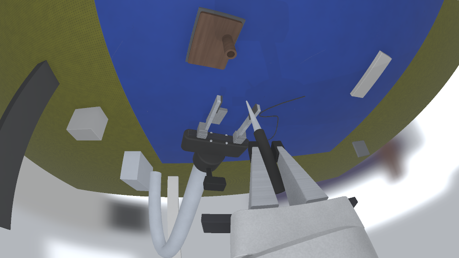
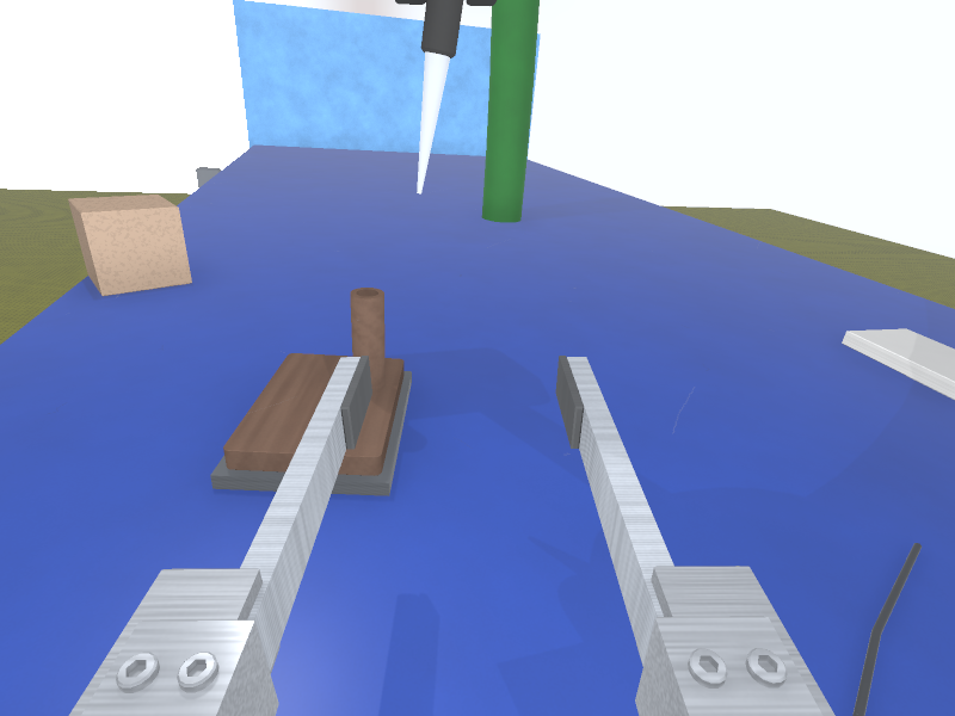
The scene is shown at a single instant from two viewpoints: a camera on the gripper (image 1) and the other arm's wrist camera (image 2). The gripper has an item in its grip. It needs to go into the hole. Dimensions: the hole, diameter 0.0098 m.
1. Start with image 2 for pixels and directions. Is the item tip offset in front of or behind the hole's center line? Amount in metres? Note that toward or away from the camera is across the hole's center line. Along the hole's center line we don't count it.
In front, 0.0321 m
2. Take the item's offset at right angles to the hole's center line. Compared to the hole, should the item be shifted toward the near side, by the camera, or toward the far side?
Toward the far side, 32.1 mm.
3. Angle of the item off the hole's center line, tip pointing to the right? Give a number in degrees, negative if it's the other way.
-6.8
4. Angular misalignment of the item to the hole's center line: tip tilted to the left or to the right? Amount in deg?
Left, 6.8 deg
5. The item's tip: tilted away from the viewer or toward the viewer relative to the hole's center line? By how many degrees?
Toward, 1.1 deg
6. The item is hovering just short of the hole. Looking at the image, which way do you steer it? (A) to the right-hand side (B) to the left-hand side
B
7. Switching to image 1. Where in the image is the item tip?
(246, 101)
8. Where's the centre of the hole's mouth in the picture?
(230, 54)
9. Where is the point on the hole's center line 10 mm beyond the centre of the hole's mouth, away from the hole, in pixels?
(231, 58)
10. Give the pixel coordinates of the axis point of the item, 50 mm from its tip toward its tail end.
(260, 136)
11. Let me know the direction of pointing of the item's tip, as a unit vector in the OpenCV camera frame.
[-0.23, -0.81, 0.54]
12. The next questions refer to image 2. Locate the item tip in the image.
(419, 193)
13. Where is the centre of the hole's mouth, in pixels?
(367, 292)
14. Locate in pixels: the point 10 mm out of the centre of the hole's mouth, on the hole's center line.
(366, 271)
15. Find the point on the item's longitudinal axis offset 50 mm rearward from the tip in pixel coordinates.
(440, 33)
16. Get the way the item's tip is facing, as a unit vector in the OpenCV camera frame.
[-0.18, 0.90, 0.40]
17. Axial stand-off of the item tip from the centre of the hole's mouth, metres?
0.0492 m
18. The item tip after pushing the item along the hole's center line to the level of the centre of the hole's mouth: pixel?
(416, 320)
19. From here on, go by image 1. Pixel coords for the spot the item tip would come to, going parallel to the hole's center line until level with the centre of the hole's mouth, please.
(240, 75)
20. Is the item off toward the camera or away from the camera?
away from the camera
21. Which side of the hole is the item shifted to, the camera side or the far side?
The far side, 37.7 mm.
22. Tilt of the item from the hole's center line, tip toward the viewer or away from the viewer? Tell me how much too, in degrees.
Toward, 1.9 deg
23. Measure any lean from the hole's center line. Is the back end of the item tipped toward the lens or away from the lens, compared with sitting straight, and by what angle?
Away from the lens, 1.9°
